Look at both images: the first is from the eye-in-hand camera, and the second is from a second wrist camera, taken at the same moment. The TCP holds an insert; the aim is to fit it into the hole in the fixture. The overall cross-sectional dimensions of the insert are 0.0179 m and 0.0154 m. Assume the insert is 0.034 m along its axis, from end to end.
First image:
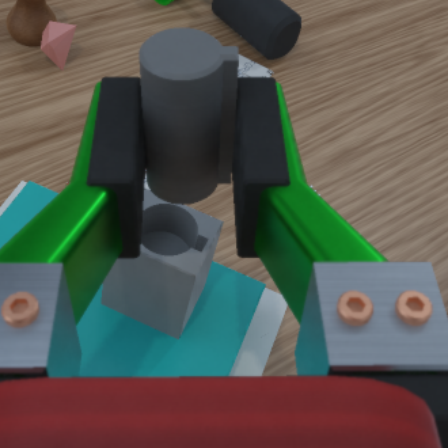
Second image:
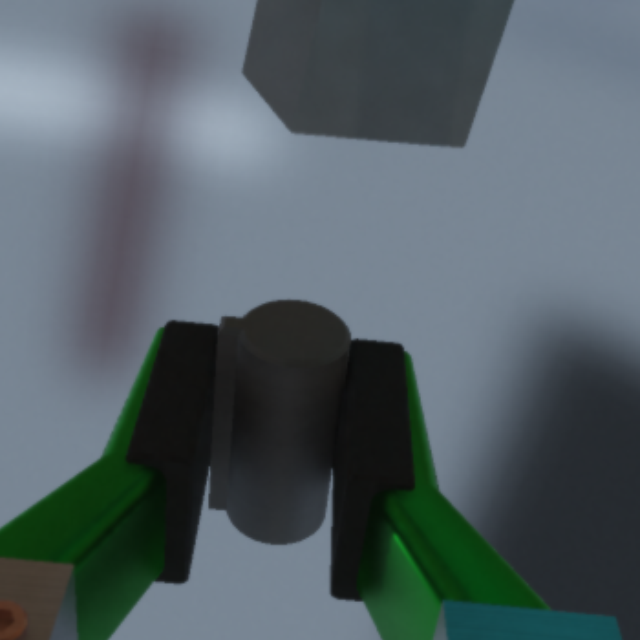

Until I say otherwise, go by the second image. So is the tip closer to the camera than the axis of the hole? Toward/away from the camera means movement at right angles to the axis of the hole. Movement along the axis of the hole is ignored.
yes

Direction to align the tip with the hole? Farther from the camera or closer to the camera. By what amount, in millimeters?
8 mm farther

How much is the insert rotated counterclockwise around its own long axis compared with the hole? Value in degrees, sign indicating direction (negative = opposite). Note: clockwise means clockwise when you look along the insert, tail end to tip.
23

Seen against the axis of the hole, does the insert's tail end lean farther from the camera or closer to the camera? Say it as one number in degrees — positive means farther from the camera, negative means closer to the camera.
4

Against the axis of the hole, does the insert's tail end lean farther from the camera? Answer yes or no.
yes
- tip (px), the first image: [182, 179]
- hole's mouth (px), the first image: [167, 228]
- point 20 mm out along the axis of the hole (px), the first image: [177, 178]
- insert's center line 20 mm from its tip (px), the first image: [182, 108]
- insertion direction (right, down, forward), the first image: [-0.16, 0.67, 0.73]
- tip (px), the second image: [295, 328]
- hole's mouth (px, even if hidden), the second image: [350, 112]
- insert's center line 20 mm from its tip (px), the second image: [283, 440]
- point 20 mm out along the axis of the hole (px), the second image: [313, 247]
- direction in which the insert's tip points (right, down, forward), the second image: [0.10, -0.86, -0.51]
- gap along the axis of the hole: 29 mm
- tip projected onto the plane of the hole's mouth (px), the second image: [349, 132]
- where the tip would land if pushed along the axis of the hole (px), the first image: [167, 254]
